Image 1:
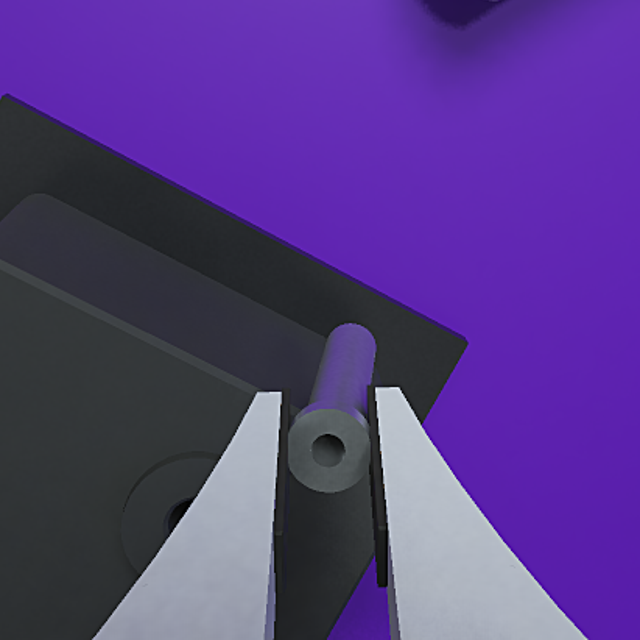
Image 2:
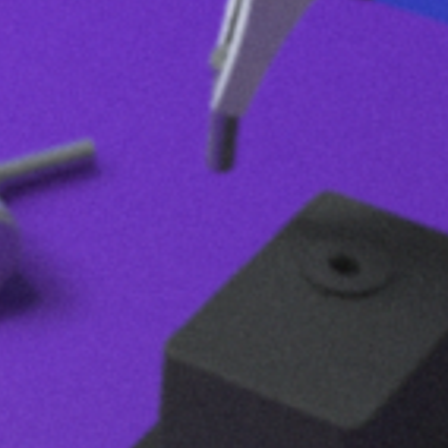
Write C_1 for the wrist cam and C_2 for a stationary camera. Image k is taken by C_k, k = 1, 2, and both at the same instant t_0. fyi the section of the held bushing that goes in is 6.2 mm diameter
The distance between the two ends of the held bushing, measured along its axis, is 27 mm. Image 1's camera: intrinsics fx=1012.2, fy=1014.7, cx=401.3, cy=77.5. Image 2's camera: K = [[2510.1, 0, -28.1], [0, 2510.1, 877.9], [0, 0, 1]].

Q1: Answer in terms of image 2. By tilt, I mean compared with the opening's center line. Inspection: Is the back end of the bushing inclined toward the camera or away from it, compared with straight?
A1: The back end is inclined 10° toward the camera.
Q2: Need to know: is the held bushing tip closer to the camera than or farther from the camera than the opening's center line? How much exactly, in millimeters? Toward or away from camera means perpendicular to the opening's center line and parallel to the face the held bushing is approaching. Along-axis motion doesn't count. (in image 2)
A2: Farther, 17.7 mm
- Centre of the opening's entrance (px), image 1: (193, 525)
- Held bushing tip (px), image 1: (350, 347)
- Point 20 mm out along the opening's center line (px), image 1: (184, 620)
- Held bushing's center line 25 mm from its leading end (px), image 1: (330, 439)
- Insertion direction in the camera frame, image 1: [-0.15, -0.09, 0.98]
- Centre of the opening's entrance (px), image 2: (346, 264)
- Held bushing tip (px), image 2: (220, 162)
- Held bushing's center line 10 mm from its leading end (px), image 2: (224, 125)
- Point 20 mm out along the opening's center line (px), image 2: (358, 179)
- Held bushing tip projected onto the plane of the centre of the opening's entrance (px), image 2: (217, 202)
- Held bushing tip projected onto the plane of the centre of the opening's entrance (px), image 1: (343, 322)
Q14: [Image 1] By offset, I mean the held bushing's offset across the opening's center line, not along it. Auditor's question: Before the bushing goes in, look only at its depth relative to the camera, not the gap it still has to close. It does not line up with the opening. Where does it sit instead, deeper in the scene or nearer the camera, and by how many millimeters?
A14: Nearer the camera, 25.5 mm
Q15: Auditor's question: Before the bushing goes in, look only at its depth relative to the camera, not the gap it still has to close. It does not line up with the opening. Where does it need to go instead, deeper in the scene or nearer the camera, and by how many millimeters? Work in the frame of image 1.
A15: Deeper in the scene, 25.5 mm
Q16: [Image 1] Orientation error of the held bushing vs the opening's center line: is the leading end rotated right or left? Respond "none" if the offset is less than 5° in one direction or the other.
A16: Right
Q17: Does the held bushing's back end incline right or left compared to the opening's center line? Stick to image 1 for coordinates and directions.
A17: Left
